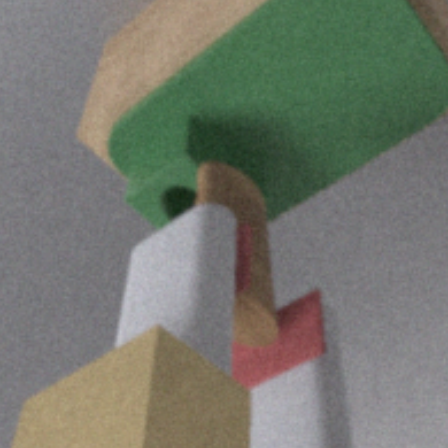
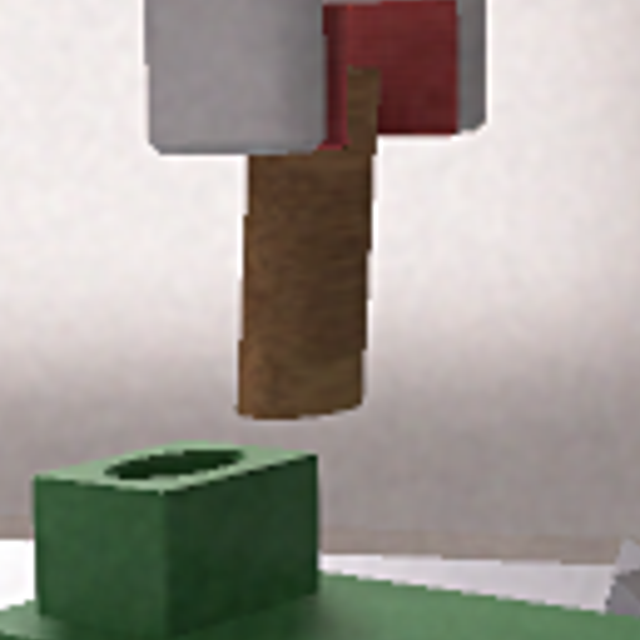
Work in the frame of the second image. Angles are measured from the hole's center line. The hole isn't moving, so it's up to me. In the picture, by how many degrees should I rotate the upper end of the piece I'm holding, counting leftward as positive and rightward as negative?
3°
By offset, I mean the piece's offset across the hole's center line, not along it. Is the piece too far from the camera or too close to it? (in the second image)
Too close to the camera, by 6.3 mm.
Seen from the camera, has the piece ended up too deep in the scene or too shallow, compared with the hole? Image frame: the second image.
Too shallow
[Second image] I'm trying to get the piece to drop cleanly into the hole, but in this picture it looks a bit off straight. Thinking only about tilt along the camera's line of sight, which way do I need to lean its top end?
Away from the camera
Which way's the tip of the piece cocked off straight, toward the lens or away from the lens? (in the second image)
Away
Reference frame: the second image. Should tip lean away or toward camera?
toward
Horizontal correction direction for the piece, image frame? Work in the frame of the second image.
left
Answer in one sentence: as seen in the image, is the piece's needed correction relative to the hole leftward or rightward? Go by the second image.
Its needed correction is leftward.
